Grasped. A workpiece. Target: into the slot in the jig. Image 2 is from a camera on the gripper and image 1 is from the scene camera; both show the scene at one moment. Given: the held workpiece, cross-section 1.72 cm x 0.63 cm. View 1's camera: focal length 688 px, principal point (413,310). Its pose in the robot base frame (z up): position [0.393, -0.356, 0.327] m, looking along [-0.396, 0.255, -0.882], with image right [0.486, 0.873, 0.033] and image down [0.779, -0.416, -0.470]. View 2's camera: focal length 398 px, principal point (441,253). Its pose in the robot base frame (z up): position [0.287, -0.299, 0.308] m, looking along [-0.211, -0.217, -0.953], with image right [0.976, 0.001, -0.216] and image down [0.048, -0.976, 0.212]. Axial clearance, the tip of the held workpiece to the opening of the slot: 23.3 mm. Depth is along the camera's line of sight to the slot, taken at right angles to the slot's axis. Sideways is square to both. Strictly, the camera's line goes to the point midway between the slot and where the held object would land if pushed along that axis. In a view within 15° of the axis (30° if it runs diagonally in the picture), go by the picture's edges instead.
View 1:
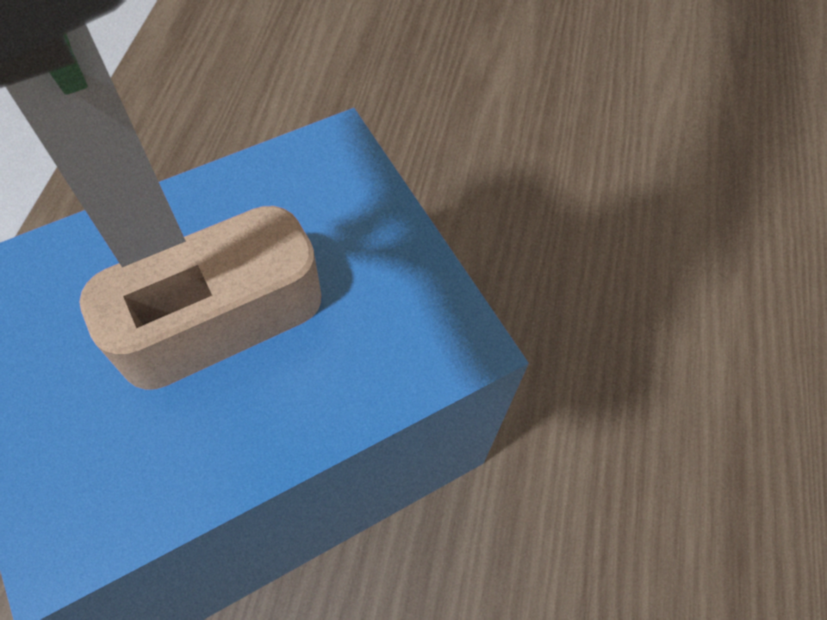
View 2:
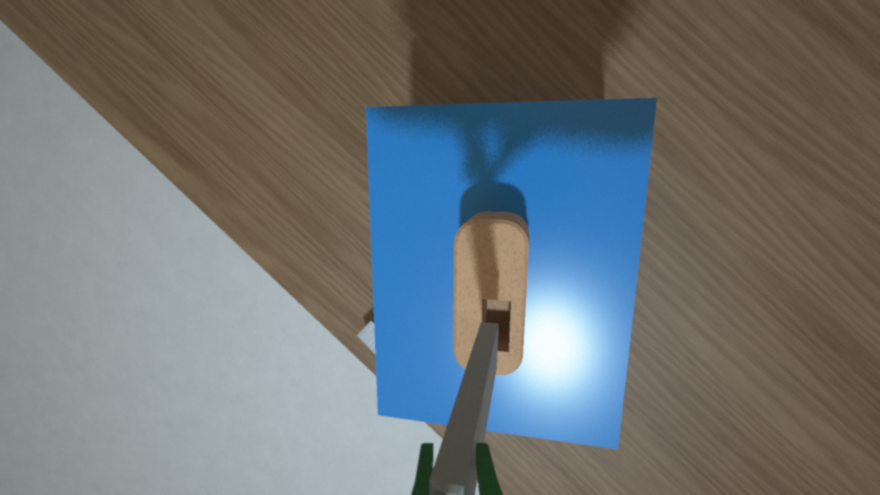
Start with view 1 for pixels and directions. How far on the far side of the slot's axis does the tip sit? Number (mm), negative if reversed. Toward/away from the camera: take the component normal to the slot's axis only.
0.3

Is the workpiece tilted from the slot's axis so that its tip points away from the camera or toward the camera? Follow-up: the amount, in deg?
0 degrees

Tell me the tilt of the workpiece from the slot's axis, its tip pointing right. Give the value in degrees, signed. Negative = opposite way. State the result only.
0

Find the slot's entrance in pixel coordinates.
(167,295)

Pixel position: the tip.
(151,247)

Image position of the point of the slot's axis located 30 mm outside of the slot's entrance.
(134,238)

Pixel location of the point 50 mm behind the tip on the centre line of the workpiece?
(76,109)

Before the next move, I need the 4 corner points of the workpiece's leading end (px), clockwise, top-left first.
(120,252), (176,230), (182,242), (125,265)

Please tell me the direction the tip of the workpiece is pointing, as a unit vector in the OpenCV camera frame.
[-0.03, 0.47, 0.88]

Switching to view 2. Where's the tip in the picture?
(489,343)

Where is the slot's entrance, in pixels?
(495,325)

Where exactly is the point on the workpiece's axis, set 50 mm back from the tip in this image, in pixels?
(468,431)

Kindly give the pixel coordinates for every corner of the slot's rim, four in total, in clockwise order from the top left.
(482,298), (511,301), (509,352), (480,349)

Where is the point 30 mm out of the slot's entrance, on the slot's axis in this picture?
(488,358)

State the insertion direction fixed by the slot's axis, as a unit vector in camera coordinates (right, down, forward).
[0.22, -0.21, 0.95]

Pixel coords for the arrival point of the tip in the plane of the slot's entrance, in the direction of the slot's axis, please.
(494,320)

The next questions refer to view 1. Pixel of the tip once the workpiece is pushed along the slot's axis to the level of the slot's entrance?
(175,291)
